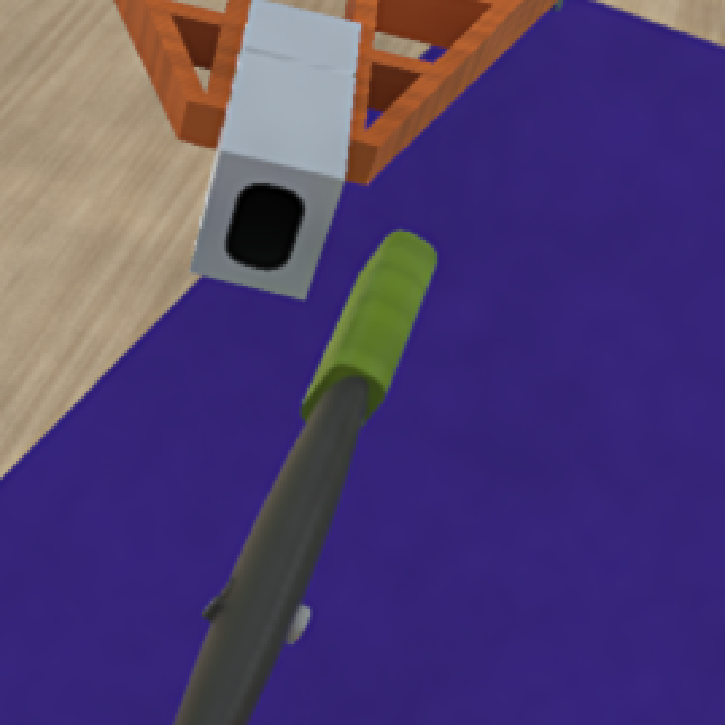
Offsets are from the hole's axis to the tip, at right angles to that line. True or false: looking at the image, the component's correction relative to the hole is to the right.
False
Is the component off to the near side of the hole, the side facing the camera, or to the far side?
far
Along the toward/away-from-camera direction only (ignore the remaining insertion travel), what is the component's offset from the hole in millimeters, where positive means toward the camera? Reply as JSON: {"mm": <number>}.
{"mm": -1.6}
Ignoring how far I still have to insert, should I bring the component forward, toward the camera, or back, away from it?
I should bring it forward.
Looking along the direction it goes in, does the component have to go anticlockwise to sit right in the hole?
Yes
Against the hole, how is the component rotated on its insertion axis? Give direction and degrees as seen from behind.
Clockwise 12°
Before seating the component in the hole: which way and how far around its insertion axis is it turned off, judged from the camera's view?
clockwise 12°
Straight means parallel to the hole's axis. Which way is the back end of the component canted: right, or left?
It's canted left.
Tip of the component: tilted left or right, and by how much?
Right by 13°
